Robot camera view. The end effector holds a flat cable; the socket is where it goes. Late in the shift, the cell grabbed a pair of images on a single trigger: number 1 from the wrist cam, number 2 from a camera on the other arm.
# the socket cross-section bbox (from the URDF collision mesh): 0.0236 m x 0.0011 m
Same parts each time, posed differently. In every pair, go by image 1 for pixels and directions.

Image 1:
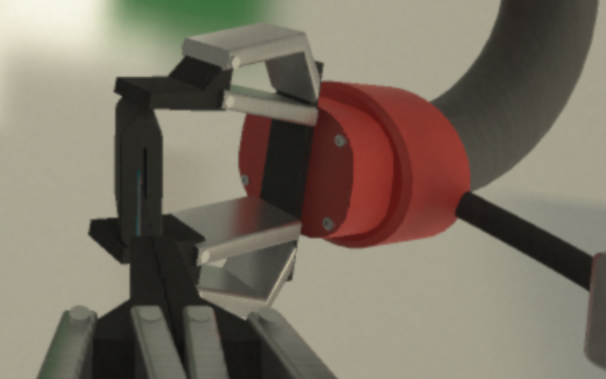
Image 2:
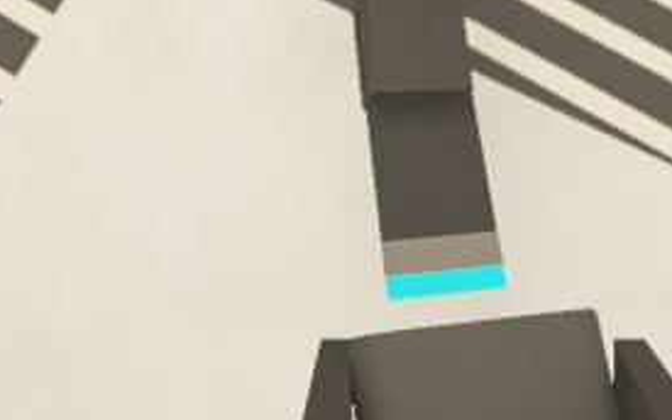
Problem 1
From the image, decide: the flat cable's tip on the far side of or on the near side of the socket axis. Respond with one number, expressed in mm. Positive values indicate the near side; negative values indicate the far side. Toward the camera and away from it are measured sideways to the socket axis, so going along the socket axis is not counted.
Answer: -3.8

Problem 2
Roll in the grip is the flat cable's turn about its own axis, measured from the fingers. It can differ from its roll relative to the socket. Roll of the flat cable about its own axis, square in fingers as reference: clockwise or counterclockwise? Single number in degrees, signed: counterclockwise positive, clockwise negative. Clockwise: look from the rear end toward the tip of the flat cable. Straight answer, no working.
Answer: 0
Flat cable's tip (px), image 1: (138,203)
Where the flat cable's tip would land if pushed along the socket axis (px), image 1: (136,195)

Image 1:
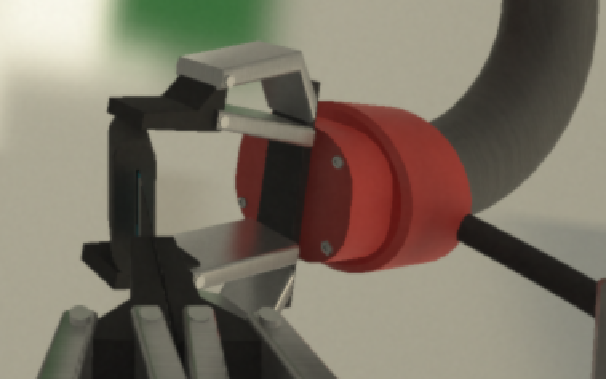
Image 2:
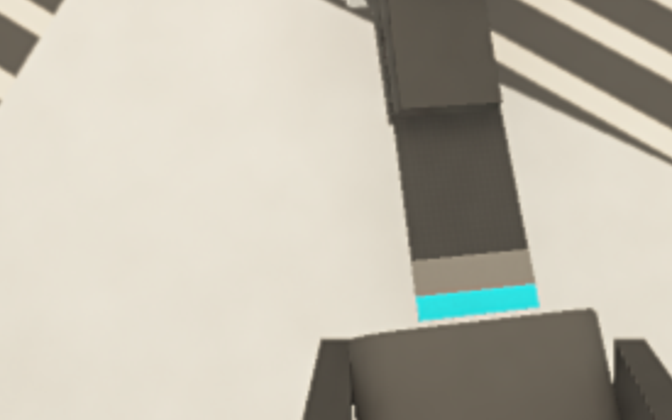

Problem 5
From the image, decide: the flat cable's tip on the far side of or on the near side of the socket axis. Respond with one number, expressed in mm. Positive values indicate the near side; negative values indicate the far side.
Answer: 0.0

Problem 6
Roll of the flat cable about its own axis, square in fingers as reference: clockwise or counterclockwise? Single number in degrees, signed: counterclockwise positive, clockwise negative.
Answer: 0
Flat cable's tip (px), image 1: (138,206)
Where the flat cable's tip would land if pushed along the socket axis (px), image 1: (137,204)

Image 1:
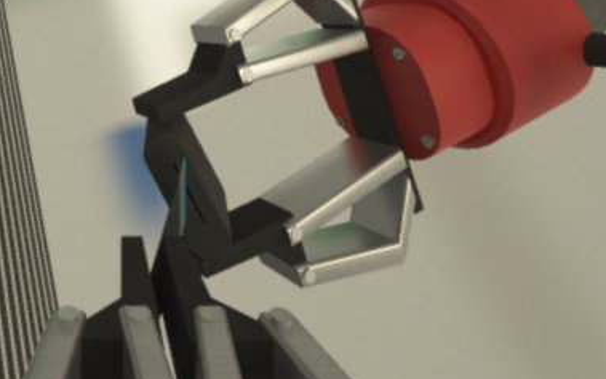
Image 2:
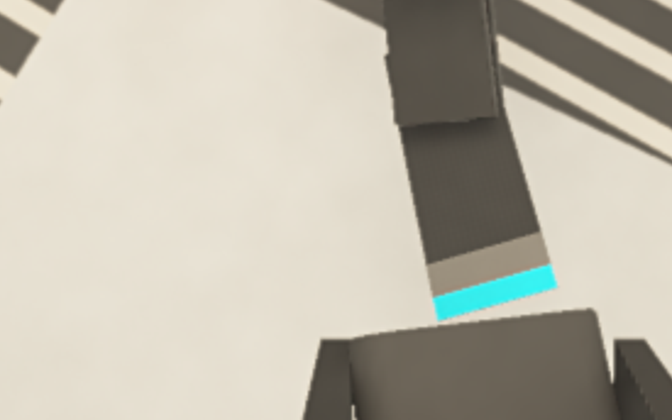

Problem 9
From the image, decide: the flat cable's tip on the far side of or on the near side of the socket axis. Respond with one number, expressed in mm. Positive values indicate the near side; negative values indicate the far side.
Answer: 3.2

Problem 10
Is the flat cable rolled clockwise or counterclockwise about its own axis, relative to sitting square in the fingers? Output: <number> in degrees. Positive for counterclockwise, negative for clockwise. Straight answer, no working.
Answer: 2
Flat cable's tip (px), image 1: (184,189)
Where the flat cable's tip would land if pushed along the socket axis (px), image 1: (184,185)

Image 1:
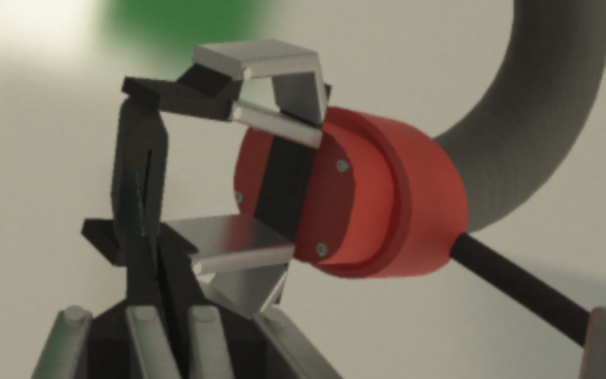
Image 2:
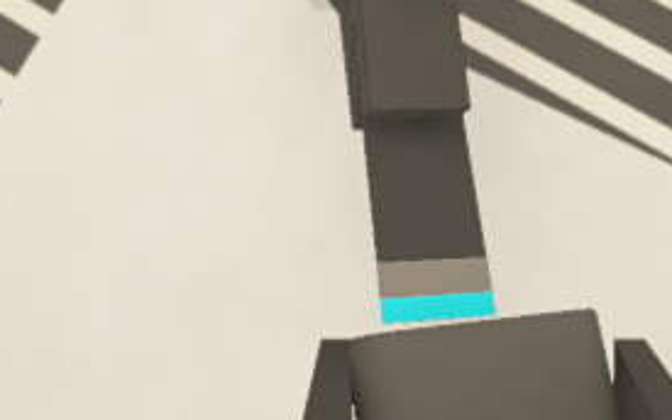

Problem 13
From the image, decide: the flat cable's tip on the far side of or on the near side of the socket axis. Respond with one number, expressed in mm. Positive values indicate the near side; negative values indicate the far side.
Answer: -6.3

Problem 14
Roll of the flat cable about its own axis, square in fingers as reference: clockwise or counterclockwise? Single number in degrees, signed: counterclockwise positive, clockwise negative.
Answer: 6
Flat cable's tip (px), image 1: (140,206)
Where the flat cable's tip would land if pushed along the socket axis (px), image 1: (139,205)

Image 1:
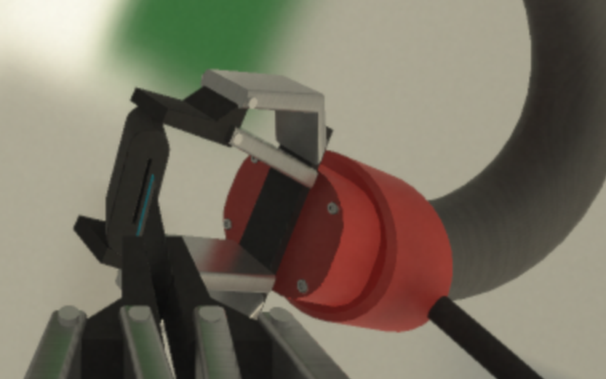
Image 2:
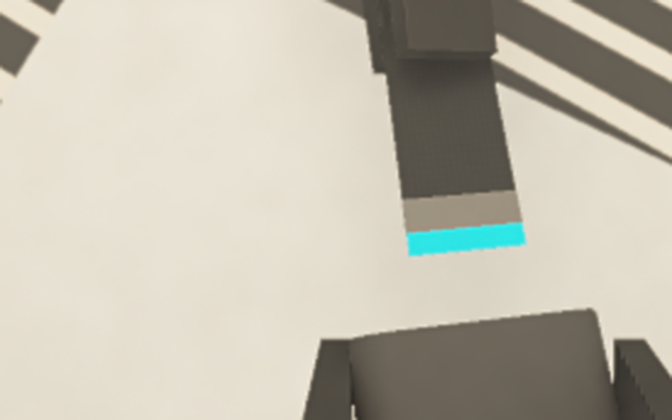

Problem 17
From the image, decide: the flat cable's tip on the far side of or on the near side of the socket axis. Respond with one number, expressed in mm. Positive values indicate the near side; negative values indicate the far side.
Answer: -0.2

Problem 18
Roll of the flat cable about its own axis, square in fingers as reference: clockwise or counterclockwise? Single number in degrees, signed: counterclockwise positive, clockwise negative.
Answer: -14
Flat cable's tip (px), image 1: (144,208)
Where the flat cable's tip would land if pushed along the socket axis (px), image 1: (141,191)
